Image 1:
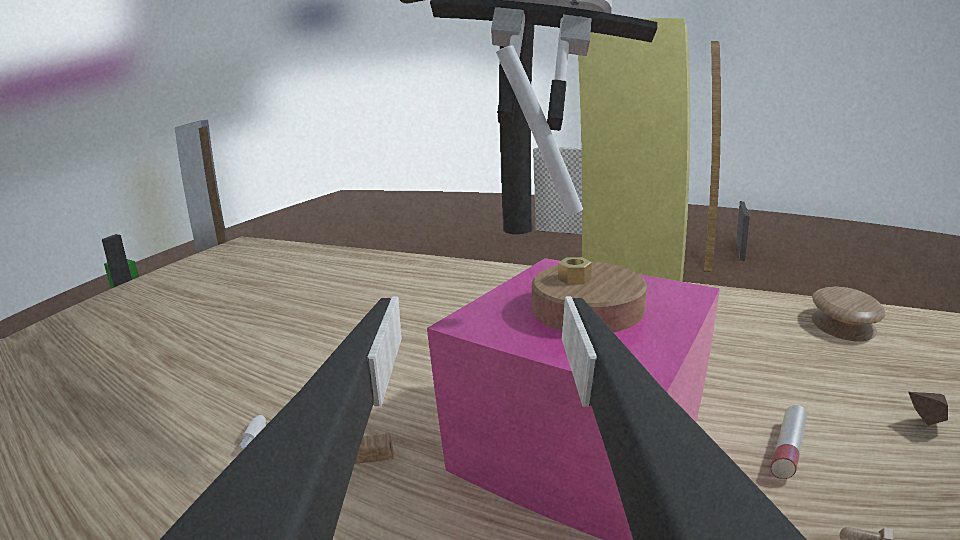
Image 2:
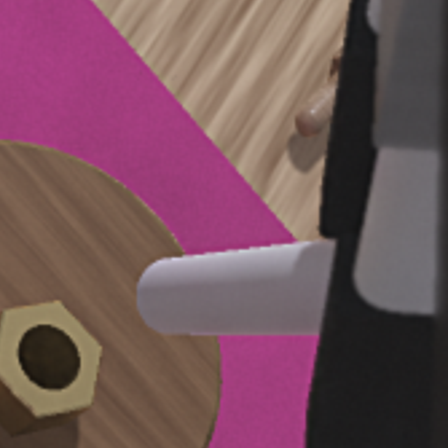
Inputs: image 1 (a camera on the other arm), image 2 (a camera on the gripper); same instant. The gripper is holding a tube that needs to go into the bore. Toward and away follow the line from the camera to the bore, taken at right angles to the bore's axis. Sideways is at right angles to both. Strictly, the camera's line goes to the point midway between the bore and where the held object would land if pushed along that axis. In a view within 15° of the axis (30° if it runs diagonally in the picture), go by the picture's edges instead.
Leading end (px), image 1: (574, 211)
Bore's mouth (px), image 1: (574, 261)
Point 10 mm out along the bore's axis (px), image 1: (575, 244)
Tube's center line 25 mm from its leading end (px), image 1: (557, 169)
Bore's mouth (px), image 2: (49, 357)
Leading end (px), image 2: (170, 296)
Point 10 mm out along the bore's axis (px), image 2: (77, 334)
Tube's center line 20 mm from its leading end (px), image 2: (237, 293)
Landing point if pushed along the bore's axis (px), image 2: (74, 370)
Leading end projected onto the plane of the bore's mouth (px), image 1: (574, 264)

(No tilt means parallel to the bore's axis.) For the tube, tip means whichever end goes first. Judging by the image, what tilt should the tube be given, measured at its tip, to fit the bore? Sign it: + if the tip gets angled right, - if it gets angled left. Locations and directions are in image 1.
-21°

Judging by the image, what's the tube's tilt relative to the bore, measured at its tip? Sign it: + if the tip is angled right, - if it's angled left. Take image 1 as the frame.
21°

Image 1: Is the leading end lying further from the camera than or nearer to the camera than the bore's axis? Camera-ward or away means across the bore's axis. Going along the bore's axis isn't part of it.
Nearer

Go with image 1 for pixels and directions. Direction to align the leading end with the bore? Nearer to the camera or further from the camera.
Further

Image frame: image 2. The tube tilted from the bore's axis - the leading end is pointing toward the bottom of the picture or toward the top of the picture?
Up

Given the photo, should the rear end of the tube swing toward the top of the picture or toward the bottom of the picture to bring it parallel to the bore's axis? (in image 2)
Up
